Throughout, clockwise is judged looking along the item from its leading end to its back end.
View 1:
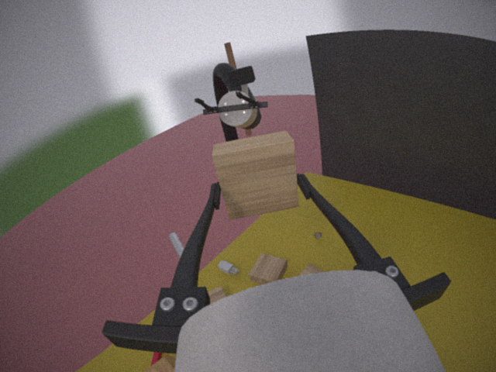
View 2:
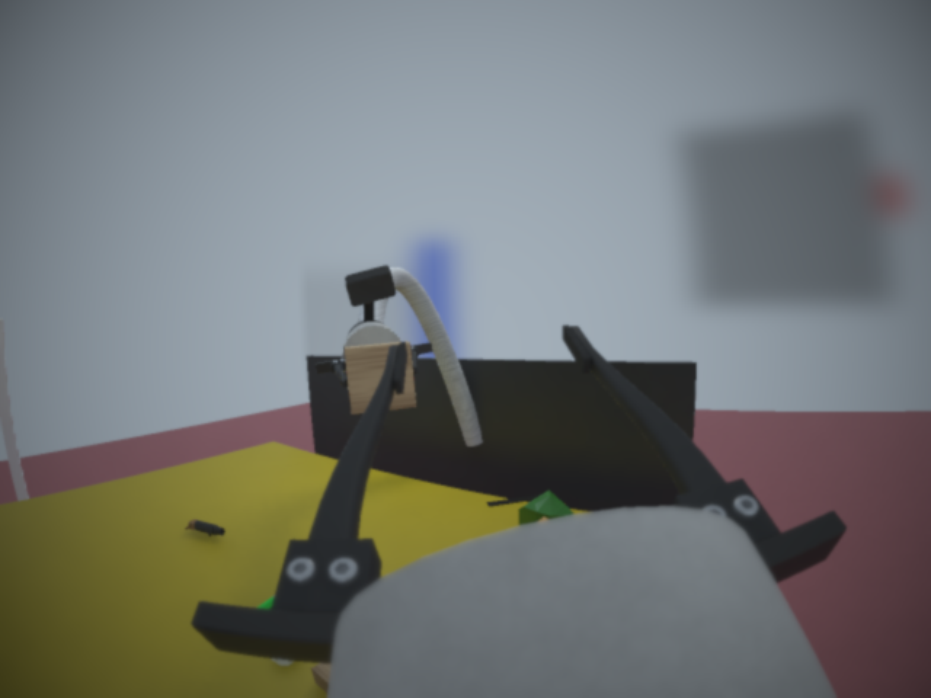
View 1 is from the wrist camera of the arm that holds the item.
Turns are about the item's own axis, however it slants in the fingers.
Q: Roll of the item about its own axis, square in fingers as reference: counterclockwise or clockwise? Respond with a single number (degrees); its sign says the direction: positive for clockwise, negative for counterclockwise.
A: 5.0

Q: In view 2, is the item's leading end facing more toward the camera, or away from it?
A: Toward

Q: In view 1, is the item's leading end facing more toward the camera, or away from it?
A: Away
